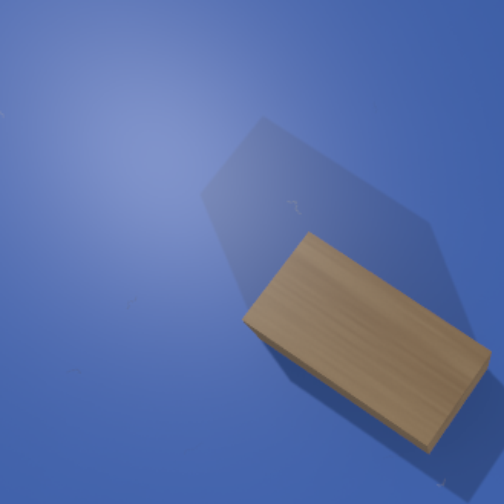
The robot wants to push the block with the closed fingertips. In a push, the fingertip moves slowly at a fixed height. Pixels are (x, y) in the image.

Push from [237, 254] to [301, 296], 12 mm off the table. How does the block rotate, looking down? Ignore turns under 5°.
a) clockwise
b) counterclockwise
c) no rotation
c
